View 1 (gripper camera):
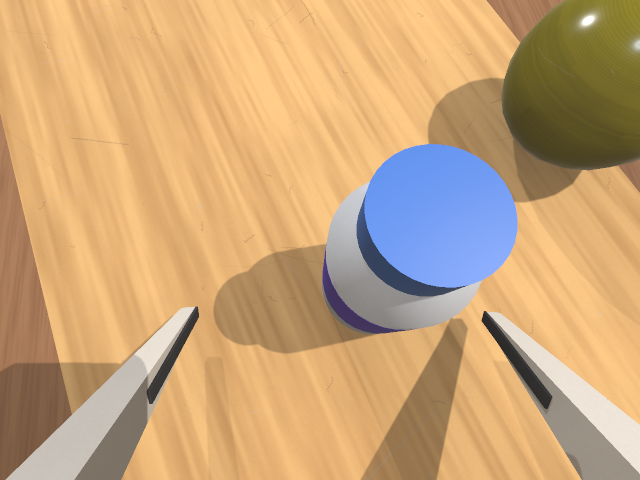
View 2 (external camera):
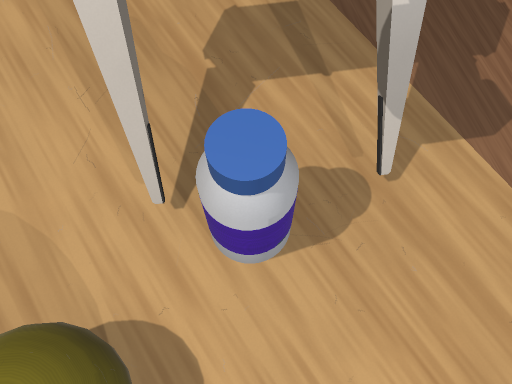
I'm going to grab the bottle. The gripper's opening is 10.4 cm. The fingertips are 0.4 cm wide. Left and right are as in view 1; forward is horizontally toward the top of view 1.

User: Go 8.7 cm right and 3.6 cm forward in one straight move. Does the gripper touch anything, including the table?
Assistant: Yes.
